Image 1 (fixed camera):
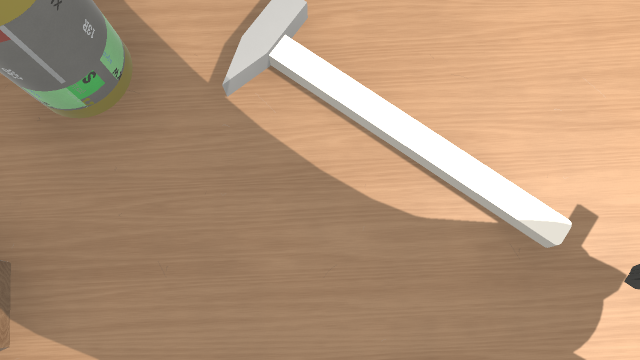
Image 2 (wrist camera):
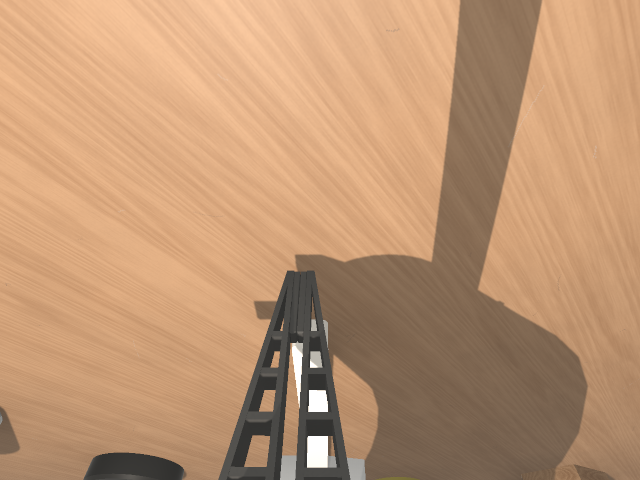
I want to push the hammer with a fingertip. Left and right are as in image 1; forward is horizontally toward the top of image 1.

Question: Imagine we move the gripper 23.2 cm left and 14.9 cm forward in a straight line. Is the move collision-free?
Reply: No.
